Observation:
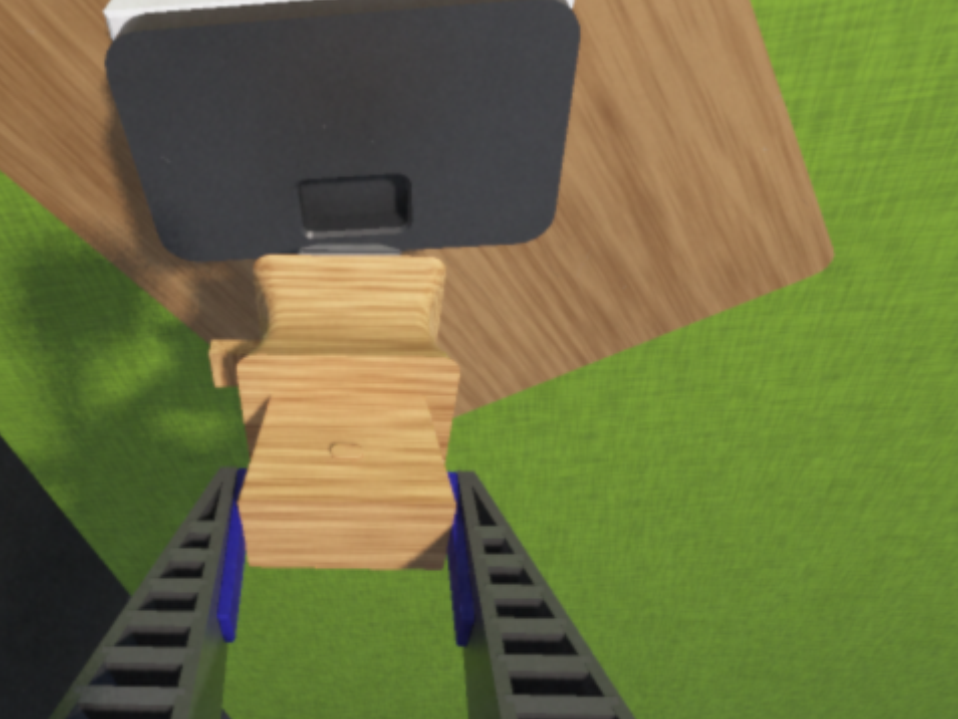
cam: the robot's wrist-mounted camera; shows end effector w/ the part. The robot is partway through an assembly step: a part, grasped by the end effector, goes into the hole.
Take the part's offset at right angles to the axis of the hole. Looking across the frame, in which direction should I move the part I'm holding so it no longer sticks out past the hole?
To the right.
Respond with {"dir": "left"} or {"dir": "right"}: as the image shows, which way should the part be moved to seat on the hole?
{"dir": "right"}
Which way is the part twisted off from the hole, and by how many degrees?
Clockwise, 5°
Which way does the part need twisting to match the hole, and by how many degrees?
Counterclockwise, 5°
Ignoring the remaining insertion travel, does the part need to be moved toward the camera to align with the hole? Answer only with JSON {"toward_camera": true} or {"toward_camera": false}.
{"toward_camera": true}
